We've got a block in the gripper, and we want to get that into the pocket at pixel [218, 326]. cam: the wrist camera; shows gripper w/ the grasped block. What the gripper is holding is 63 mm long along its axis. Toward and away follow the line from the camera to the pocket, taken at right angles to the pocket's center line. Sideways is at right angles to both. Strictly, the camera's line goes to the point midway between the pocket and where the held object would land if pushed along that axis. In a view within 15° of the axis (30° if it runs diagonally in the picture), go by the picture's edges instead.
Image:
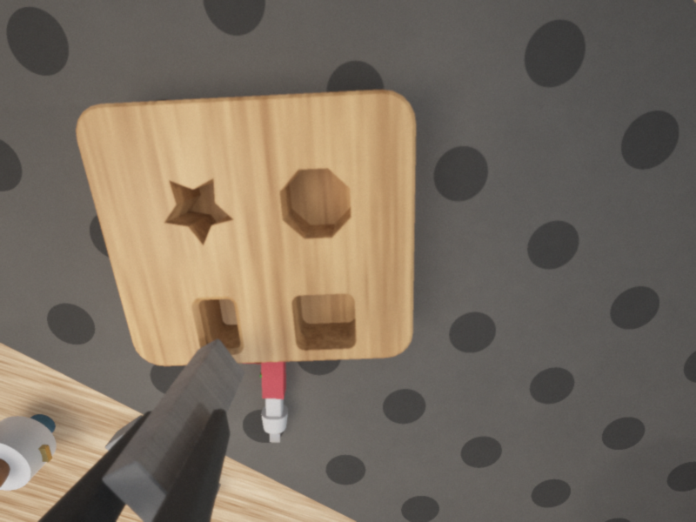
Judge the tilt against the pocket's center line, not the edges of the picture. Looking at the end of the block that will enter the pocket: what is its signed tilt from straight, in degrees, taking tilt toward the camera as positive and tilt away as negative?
-3°
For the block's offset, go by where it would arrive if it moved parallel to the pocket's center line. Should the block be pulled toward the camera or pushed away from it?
pulled
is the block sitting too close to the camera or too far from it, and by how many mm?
too far from the camera, 13.9 mm
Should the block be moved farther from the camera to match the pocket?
No
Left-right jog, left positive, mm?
8.8 mm
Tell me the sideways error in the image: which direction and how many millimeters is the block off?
Right, 8.8 mm
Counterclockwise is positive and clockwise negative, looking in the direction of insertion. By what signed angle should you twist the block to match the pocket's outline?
-27°
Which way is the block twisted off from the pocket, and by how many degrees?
Counterclockwise, 27°
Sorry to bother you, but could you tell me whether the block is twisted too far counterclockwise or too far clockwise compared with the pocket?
Counterclockwise
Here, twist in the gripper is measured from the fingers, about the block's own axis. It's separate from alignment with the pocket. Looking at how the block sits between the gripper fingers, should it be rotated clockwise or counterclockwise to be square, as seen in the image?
Clockwise
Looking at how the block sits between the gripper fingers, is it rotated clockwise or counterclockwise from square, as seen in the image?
Counterclockwise
